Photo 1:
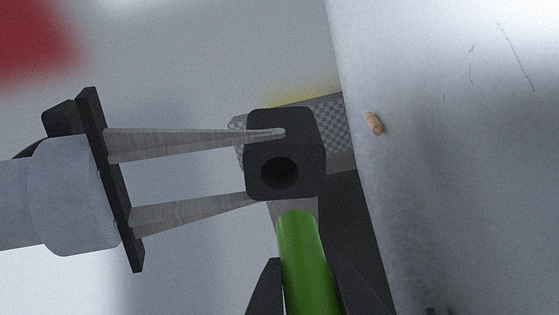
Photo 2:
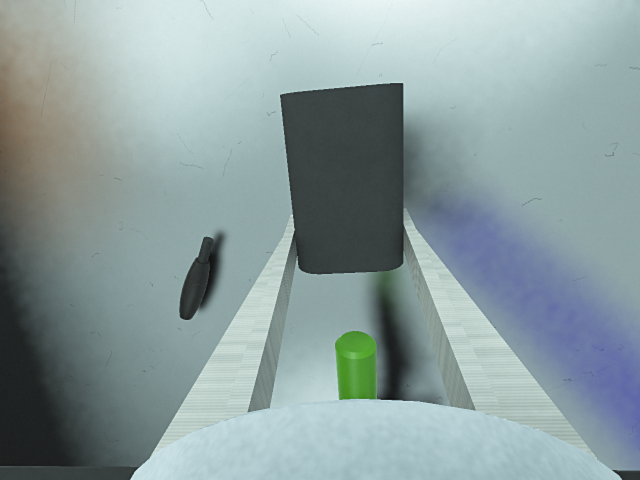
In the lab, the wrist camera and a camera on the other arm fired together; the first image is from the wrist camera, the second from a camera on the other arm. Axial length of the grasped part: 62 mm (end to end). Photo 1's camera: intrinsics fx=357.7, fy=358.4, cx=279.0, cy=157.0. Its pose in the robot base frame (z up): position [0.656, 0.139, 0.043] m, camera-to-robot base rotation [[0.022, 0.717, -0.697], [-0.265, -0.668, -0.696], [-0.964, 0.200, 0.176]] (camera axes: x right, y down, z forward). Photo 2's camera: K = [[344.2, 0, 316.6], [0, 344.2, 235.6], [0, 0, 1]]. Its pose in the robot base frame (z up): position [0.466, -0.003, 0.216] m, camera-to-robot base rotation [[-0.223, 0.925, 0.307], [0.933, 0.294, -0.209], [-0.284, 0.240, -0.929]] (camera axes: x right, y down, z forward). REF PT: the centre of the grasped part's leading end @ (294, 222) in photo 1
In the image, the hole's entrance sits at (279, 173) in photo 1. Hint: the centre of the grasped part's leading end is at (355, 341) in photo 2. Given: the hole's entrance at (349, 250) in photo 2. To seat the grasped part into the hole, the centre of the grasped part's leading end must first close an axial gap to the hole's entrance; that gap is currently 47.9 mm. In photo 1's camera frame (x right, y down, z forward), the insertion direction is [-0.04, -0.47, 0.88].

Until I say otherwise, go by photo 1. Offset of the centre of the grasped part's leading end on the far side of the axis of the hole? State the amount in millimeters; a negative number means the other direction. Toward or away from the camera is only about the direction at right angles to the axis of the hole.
-0.4
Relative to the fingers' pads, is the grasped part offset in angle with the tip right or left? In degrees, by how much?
left, 3°
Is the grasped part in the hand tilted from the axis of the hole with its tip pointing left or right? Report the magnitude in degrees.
left, 3°
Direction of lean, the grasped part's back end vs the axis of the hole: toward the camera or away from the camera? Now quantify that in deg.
away, 1°
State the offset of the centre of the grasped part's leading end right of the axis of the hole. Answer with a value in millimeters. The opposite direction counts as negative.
5.6
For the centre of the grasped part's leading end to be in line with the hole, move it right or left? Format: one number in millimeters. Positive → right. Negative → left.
-5.6
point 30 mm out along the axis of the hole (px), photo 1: (281, 202)
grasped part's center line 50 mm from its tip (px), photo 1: (312, 310)
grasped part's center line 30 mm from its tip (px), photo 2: (357, 389)
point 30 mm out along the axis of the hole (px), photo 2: (352, 314)
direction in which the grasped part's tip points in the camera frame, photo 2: [-0.08, -0.93, -0.37]
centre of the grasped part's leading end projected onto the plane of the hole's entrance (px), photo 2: (350, 245)
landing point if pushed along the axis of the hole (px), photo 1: (288, 172)
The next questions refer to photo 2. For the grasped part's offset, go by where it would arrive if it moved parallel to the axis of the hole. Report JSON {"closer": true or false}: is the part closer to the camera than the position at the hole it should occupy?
{"closer": false}
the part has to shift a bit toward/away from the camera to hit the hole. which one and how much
toward, 5.6 mm
